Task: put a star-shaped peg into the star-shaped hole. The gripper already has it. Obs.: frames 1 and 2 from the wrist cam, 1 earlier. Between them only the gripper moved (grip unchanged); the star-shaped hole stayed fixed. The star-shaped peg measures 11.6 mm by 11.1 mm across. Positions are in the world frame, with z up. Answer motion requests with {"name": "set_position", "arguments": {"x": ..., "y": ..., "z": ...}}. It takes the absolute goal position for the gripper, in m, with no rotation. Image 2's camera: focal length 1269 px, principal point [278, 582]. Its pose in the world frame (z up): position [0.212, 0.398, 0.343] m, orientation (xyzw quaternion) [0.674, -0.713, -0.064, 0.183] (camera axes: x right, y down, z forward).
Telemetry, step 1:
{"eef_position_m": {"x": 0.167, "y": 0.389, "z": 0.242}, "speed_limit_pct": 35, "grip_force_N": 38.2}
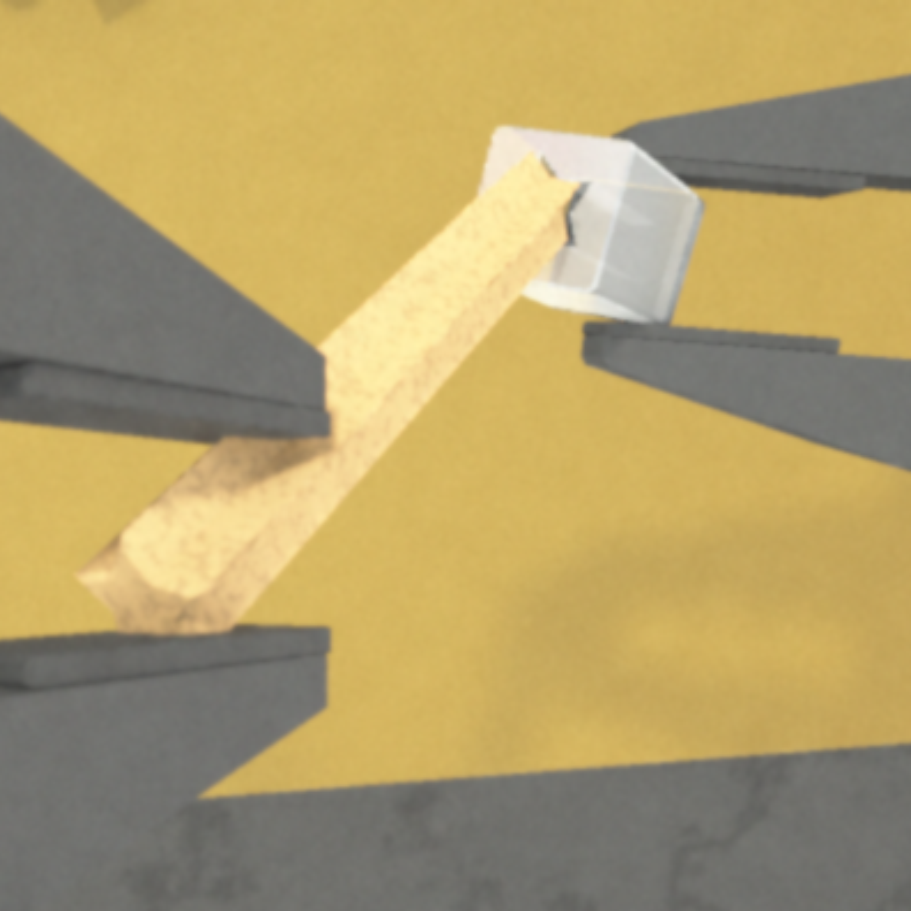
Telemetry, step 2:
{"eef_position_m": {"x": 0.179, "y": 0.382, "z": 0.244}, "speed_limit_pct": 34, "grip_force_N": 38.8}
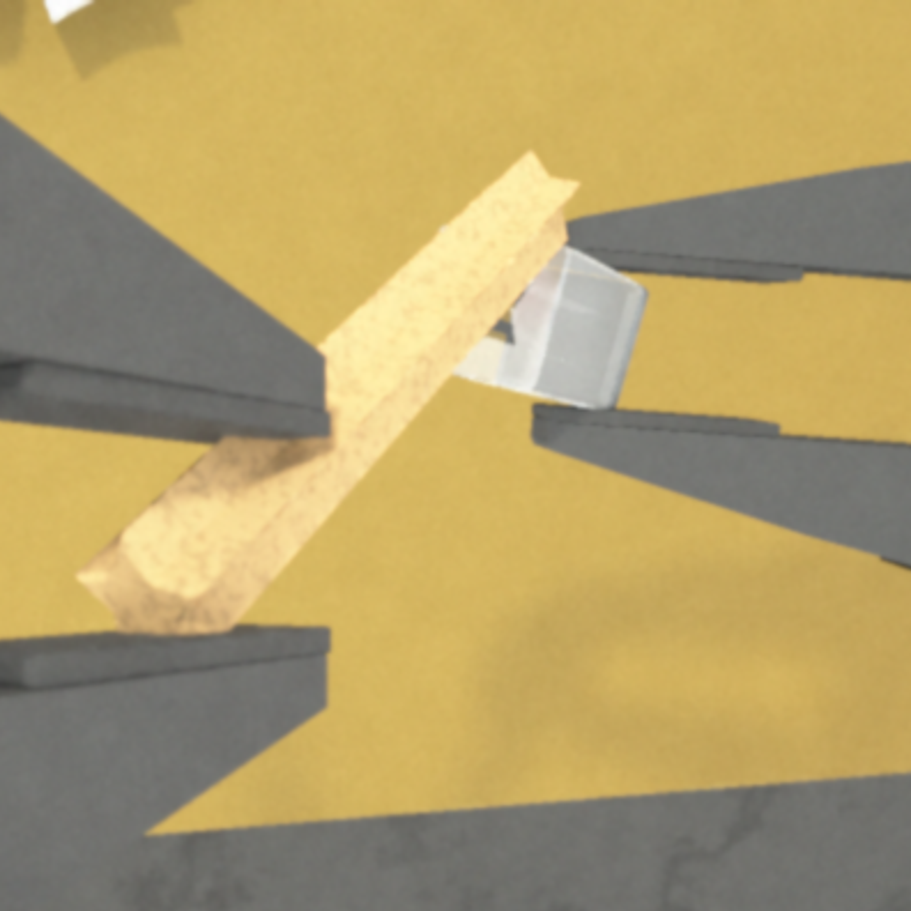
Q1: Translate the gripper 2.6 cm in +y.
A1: {"name": "set_position", "arguments": {"x": 0.179, "y": 0.408, "z": 0.244}}

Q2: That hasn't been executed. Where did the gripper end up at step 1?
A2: {"x": 0.167, "y": 0.389, "z": 0.242}
